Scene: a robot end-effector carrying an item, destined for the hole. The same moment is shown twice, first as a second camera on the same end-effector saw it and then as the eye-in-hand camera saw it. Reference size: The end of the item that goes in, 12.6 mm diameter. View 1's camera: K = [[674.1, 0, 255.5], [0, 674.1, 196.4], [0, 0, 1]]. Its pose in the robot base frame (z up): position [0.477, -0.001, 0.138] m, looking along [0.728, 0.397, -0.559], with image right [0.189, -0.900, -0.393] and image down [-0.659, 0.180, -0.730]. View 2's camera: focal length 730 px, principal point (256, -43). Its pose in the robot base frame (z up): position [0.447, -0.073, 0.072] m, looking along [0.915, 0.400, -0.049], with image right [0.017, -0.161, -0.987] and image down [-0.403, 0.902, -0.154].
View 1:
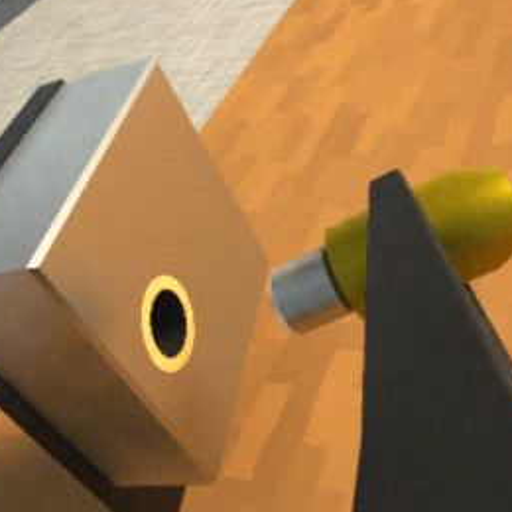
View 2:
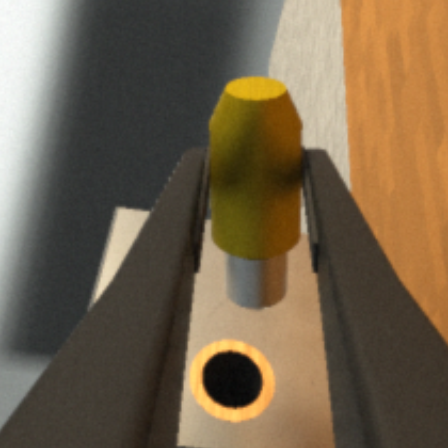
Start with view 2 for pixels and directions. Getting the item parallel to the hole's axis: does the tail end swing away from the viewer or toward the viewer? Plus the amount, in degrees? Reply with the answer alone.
11° toward
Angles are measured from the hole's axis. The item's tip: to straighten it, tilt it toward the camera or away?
Away, by 11°.
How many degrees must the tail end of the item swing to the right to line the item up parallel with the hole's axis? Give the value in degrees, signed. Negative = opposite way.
11
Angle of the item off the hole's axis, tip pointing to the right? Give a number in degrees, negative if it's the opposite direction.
11
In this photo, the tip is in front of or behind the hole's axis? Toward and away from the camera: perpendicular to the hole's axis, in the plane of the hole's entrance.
behind
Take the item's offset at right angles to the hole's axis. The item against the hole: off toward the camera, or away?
away
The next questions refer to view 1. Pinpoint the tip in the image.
(279, 305)
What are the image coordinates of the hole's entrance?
(169, 323)
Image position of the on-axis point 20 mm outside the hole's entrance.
(265, 311)
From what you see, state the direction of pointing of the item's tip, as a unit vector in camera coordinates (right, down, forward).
[-0.84, 0.43, 0.32]
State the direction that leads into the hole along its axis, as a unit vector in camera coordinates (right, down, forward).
[-0.90, 0.18, 0.40]
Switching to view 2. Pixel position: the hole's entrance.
(232, 378)
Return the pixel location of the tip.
(256, 295)
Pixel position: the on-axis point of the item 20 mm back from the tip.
(256, 204)
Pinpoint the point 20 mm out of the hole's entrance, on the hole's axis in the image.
(247, 310)
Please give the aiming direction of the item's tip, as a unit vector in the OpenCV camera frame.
[0.00, 0.98, 0.20]
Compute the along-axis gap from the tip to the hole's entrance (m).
0.0219
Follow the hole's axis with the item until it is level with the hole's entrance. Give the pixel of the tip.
(239, 369)
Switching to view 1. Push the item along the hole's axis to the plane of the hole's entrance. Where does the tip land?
(175, 318)
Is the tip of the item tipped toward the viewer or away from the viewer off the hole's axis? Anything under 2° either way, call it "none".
none
